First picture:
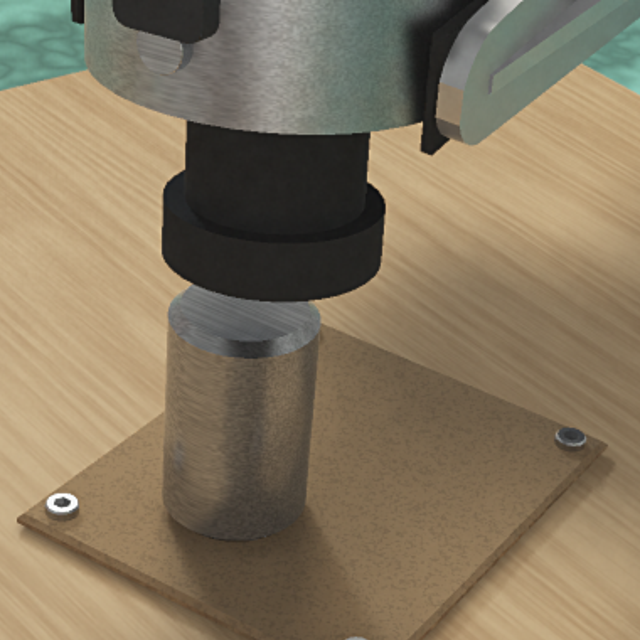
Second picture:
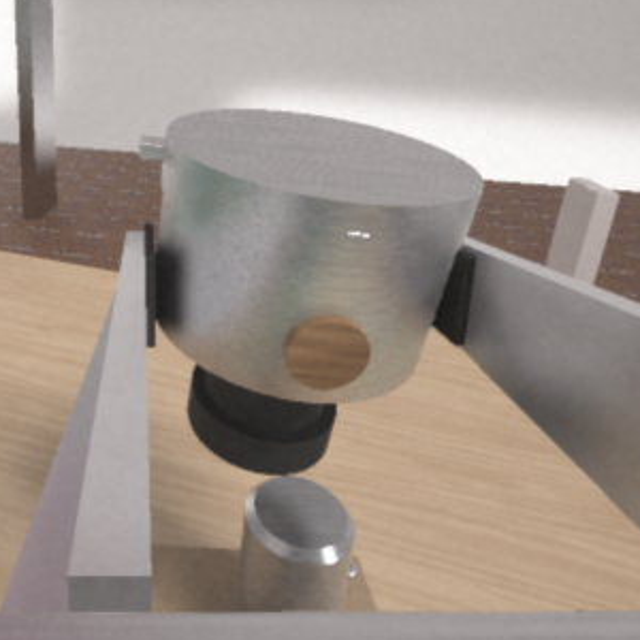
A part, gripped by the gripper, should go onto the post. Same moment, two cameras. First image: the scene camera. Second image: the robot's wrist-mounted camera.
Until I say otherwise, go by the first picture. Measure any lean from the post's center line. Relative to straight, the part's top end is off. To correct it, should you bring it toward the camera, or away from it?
toward
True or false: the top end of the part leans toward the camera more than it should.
False
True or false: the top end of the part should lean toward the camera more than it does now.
True
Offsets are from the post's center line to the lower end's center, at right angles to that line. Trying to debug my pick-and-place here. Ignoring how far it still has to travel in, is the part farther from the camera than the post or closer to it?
Closer
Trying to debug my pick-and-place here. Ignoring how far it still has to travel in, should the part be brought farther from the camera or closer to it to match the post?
Farther
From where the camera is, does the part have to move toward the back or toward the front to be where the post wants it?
back
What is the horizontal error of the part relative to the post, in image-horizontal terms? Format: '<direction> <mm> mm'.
right 4 mm
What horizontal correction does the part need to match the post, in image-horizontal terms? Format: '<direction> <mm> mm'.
left 4 mm
